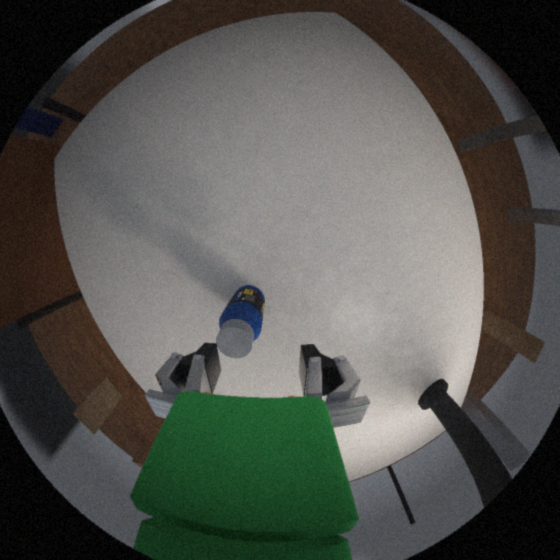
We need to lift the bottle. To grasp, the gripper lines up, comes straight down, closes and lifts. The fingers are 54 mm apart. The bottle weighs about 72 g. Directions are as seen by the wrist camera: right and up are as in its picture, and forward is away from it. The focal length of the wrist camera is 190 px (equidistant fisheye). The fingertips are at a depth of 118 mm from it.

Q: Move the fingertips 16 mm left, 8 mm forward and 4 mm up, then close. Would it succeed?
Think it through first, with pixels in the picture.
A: Open fingertips: (201, 346) and (275, 349)
Their height above the table: 107 mm
Way in: clear.
Between the pads: nothing. They close 8 mm short of it.
Answer: No.

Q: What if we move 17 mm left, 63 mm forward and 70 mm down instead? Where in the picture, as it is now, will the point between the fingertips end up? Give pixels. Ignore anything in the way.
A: (251, 392)

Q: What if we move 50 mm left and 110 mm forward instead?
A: (228, 322)

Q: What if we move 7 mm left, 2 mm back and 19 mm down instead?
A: (248, 384)

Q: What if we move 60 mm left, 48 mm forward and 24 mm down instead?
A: (204, 358)

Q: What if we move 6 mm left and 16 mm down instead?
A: (251, 380)

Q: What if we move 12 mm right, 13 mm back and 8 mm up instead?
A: (277, 357)
